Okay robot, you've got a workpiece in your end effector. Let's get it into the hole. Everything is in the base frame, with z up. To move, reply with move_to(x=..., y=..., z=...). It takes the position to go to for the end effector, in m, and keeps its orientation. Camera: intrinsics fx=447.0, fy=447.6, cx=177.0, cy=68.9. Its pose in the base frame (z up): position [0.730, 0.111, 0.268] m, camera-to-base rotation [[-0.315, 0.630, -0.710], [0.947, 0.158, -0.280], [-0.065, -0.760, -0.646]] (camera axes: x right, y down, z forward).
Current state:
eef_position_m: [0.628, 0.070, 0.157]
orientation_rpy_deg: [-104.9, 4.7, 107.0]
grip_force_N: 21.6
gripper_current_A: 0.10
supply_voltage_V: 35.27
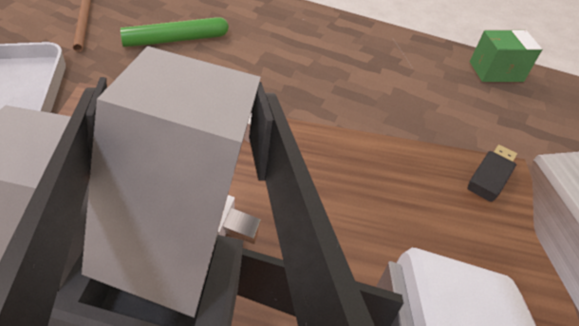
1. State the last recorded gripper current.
0.10 A
